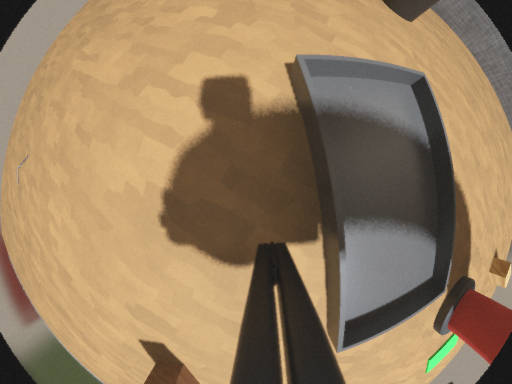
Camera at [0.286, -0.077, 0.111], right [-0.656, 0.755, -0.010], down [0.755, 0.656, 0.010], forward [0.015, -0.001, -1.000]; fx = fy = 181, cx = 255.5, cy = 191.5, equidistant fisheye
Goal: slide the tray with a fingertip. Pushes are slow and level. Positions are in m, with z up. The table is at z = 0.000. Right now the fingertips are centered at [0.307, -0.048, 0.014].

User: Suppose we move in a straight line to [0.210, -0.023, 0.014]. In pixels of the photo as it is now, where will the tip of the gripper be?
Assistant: [392, 157]

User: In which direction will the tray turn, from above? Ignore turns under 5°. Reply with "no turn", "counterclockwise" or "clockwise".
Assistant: clockwise

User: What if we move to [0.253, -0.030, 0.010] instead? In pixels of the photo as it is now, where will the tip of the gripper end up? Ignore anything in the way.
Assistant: [350, 199]

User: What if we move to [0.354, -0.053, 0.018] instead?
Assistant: [213, 301]

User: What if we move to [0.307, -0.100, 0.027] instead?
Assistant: [192, 192]

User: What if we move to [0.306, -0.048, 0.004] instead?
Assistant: [271, 247]

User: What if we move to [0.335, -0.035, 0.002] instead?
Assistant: [256, 287]
